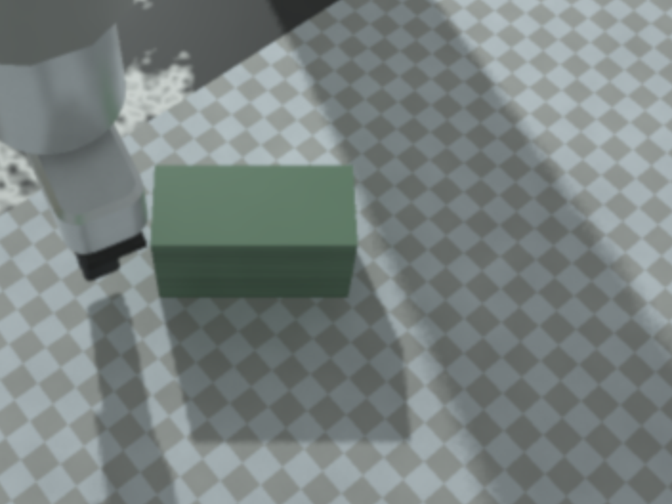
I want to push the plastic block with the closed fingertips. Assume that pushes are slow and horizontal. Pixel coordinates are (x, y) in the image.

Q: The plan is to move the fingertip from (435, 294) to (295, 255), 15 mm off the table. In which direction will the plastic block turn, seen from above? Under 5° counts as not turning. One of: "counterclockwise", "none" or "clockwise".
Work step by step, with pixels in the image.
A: In the image, it goes mostly left.
The center of mass is at (253, 233). Projected to the push's height, it's at (253, 244).
The push's line passes through the center of mass.
Pushing left, through the center of mass, slides it with almost no turn.
Answer: none
